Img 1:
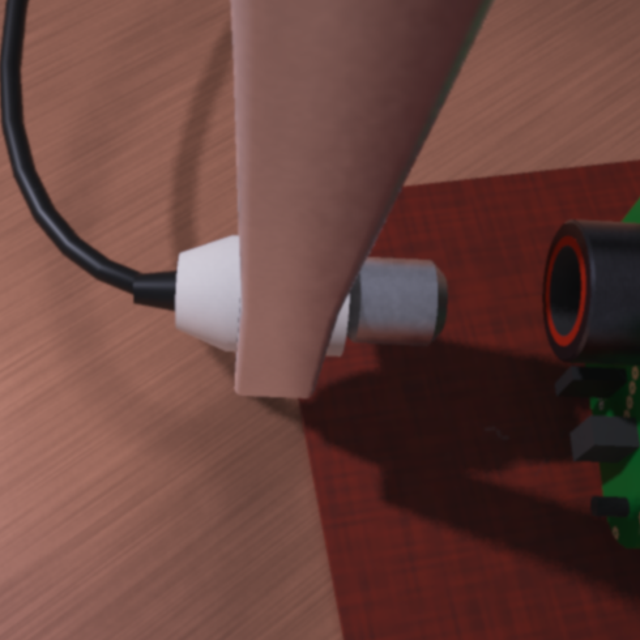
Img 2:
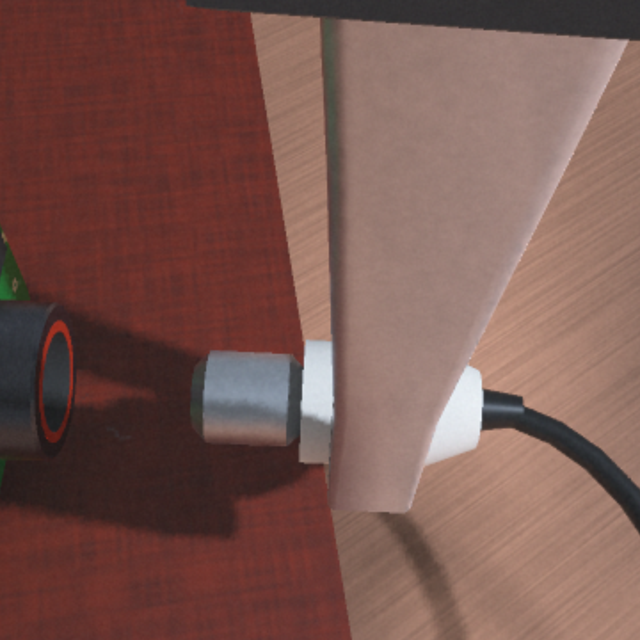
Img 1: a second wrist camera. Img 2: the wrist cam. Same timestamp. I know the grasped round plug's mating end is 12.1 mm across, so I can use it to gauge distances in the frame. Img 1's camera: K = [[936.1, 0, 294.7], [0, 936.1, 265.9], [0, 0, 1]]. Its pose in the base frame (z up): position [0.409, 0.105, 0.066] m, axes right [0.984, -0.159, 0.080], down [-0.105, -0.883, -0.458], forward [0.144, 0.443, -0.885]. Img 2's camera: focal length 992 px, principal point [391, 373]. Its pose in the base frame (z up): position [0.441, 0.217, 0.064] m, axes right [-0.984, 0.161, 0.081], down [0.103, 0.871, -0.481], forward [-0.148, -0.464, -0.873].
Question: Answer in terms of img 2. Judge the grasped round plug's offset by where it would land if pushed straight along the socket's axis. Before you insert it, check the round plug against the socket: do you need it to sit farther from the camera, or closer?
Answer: Closer
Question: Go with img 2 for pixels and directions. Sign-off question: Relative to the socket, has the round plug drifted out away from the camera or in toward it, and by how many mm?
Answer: Out away from the camera, 4.0 mm
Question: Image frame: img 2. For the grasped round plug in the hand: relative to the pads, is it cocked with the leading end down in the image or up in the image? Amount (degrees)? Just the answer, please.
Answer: 0°
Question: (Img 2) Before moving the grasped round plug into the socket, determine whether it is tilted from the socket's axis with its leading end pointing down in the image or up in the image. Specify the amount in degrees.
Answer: 0°
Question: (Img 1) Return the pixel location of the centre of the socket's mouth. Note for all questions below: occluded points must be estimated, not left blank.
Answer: [565, 290]
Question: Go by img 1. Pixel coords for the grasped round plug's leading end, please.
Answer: [440, 303]
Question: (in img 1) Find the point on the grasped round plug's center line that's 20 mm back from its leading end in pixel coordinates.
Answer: [299, 296]
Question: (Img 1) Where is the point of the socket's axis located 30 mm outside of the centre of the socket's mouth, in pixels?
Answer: [350, 280]
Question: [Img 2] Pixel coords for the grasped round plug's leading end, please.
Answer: [195, 395]
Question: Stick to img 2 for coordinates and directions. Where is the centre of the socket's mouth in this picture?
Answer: [56, 381]
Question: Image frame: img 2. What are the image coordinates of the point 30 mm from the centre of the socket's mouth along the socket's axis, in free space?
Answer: [297, 393]
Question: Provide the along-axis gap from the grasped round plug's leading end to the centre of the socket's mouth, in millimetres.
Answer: 16.6
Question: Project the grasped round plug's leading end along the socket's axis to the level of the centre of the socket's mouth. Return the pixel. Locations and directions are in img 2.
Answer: [64, 389]
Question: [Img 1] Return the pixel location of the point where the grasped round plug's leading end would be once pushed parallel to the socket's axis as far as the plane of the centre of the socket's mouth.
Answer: [556, 309]
